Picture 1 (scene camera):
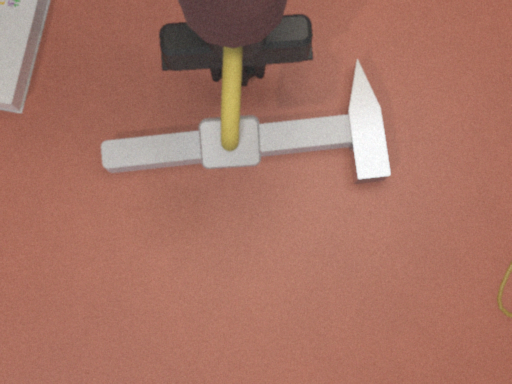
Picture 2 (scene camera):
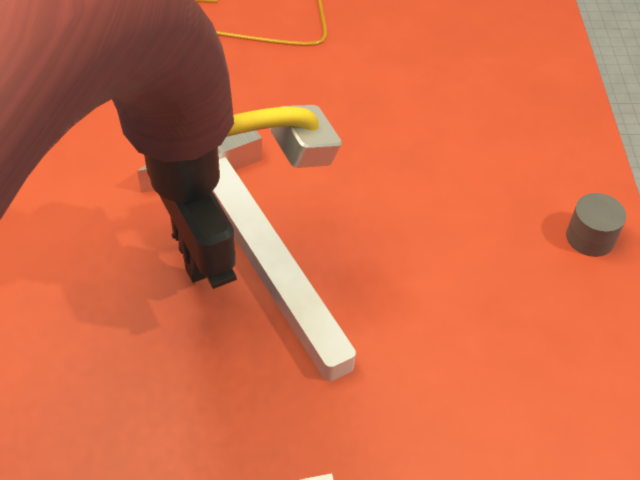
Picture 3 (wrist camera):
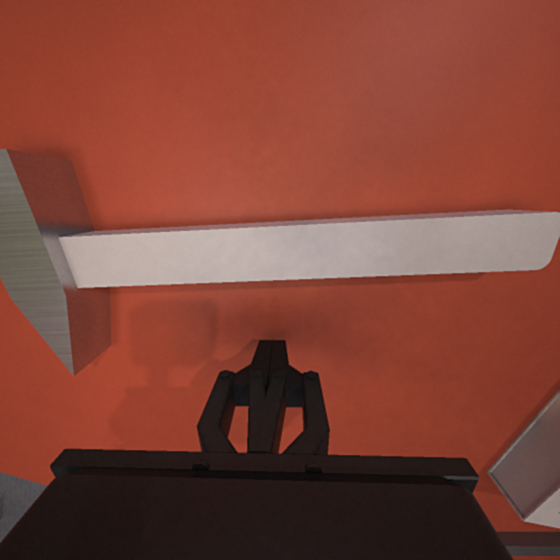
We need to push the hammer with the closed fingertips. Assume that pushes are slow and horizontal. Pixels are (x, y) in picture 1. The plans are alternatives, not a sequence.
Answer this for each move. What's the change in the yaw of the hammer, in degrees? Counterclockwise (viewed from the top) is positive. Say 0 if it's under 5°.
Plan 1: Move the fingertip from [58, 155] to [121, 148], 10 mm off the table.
0
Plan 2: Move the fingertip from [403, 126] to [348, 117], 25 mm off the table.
6
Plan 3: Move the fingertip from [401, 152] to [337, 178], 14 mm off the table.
-41
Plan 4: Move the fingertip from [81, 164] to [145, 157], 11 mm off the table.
0
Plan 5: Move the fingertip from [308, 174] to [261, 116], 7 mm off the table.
-26
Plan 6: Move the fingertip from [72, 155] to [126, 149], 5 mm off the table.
0
